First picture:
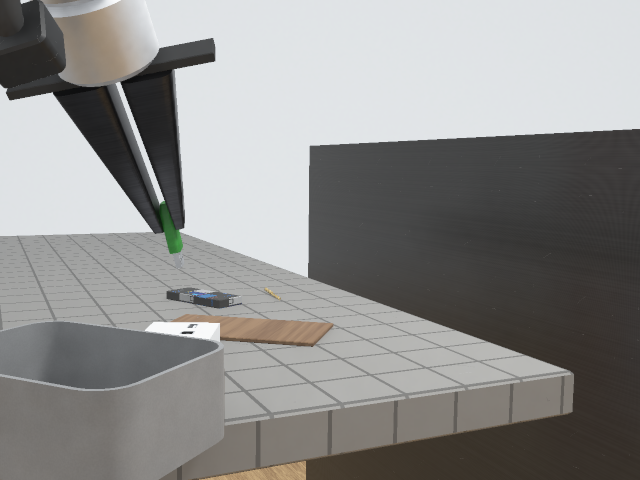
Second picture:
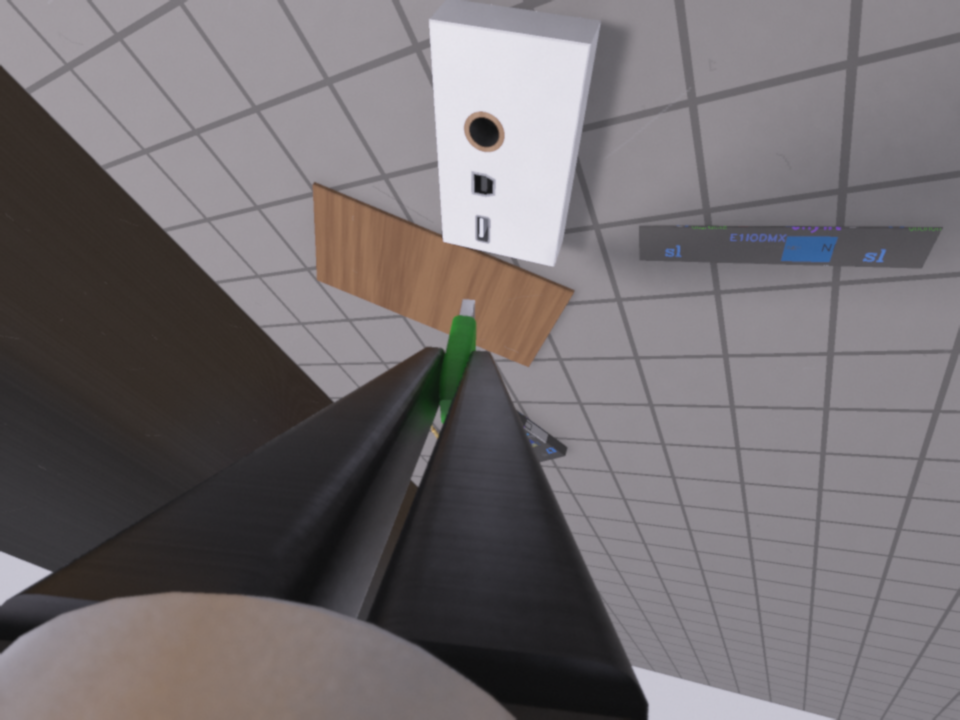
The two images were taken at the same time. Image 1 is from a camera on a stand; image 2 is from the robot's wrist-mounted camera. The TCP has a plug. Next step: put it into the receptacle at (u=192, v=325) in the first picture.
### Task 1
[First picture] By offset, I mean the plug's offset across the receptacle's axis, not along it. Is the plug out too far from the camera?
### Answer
Yes
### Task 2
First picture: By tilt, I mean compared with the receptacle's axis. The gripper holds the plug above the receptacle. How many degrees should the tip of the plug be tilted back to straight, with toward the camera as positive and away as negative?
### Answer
+7°
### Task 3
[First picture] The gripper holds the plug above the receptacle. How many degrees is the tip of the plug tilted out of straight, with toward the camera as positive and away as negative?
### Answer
-7°
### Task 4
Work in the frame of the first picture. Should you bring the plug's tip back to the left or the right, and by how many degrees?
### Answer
The left, 13°
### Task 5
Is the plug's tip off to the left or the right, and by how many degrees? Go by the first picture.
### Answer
The right, 13°
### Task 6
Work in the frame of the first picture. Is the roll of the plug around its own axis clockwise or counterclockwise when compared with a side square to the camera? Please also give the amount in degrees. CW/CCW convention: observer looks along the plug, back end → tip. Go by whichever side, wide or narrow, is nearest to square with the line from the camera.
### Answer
Unclear from this view: somewhere between 31° clockwise and 3° clockwise. I'd look again from closer, or from another side.
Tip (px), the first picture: (180, 266)
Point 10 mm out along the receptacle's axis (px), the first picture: (192, 312)
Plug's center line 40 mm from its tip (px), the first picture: (167, 212)
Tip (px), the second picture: (469, 312)
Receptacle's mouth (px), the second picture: (482, 229)
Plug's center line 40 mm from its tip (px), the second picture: (453, 393)
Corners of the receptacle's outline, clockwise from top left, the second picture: (477, 216), (488, 218), (488, 242), (477, 239)
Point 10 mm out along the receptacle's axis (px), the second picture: (475, 245)
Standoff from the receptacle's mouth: 43.9 mm
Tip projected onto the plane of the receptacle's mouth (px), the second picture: (502, 235)
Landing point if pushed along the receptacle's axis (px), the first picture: (181, 325)
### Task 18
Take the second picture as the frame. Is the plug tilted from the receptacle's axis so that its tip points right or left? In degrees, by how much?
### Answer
Left, 8°
